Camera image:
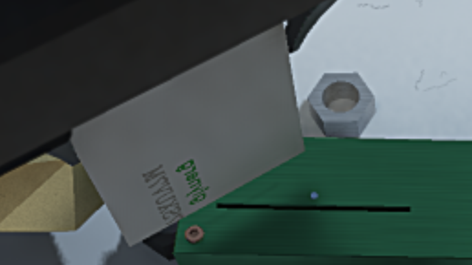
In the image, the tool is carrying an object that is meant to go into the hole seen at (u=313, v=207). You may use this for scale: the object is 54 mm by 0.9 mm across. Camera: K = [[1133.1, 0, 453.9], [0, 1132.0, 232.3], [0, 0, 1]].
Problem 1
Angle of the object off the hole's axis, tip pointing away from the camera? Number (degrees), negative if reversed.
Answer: 5
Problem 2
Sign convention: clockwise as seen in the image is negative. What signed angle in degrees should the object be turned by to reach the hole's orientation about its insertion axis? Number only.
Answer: -35
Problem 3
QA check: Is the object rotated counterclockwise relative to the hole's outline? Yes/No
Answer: Yes
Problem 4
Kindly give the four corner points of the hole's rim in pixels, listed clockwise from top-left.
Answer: (220,203), (406,207), (406,211), (220,207)
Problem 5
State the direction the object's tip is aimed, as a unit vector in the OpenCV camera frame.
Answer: [-0.04, 0.39, 0.92]
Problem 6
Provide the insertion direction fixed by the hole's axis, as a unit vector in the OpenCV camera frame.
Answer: [-0.01, 0.46, 0.89]
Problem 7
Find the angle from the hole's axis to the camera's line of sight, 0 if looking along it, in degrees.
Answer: 29°
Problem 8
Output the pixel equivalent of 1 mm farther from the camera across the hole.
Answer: 3.1
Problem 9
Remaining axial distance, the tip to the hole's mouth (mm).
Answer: 10.0 mm
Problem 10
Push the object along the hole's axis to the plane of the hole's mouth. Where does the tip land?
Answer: (224,214)
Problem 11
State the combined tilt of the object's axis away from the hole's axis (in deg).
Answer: 5°
